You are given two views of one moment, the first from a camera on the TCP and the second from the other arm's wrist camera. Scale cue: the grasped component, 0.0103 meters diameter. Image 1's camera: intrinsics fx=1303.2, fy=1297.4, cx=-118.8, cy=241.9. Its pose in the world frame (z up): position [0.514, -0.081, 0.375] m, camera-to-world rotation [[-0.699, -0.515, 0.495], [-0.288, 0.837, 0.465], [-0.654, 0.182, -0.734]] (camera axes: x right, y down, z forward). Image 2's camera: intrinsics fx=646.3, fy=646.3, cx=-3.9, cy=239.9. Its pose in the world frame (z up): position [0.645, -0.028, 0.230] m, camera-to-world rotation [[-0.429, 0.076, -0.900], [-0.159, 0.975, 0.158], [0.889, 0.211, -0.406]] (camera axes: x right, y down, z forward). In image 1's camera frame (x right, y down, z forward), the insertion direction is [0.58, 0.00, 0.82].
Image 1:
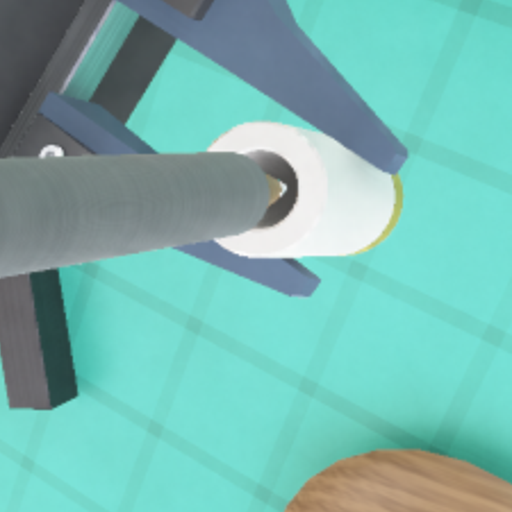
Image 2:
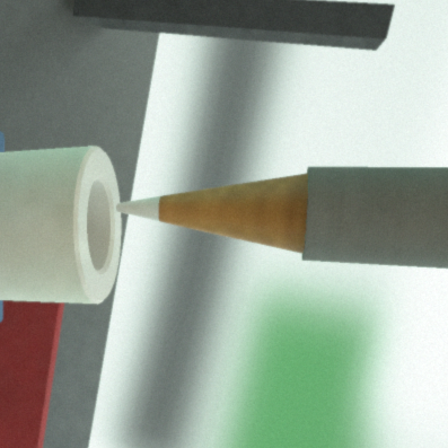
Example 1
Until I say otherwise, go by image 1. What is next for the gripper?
Tilt the grasped component's rear end 4° up in the image, pivoting on its leading end. Move the grasped component 3.8 mm farther from the camera. Then guide it straight in.
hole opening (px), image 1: (257, 189)
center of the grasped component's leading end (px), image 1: (283, 188)
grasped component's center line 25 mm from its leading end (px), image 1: (214, 195)
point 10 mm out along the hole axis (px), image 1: (231, 186)
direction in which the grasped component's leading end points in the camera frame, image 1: [0.57, -0.07, 0.82]
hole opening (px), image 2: (101, 225)
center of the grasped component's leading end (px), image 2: (117, 207)
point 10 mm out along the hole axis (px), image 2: (188, 223)
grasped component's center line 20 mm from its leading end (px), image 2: (296, 213)
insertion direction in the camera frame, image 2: [-0.90, 0.00, 0.43]
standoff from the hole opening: 1.0 mm
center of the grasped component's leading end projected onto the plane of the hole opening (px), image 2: (108, 207)
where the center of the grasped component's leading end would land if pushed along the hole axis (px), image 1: (285, 188)
